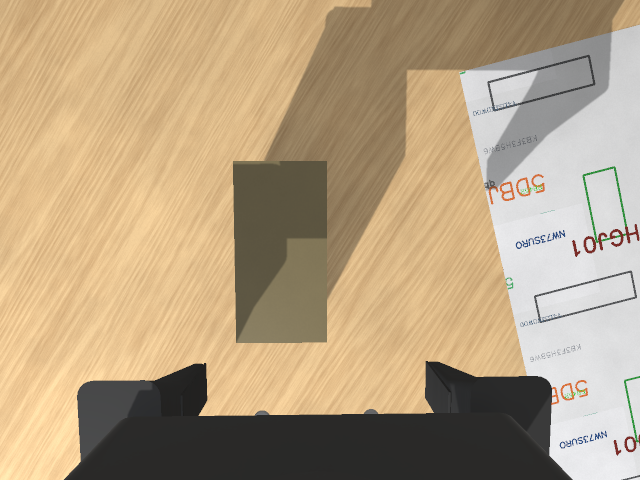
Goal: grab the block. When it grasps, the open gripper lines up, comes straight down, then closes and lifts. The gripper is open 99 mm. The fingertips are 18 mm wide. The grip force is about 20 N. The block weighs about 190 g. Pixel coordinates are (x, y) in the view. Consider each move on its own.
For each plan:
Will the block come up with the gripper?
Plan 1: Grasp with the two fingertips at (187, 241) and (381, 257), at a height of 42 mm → Yes.
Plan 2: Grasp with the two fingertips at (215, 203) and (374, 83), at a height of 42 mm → No.
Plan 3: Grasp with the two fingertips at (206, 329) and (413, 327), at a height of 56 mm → Yes.
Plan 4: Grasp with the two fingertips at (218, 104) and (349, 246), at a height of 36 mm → No.
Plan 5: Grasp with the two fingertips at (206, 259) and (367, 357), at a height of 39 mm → Yes.
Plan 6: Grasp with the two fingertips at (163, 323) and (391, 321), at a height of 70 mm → No.
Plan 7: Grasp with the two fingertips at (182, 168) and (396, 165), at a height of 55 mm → Yes.
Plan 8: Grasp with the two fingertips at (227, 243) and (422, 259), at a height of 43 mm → Yes.
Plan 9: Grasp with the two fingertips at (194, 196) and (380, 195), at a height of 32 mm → Yes.
